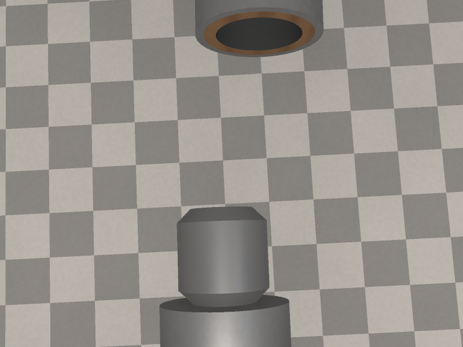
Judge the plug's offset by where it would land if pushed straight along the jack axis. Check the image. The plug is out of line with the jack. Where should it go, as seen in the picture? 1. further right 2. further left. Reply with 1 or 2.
1
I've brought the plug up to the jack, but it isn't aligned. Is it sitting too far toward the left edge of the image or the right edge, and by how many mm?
The left edge, 6.3 mm
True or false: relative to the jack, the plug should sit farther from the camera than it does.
True
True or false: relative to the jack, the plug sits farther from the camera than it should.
False
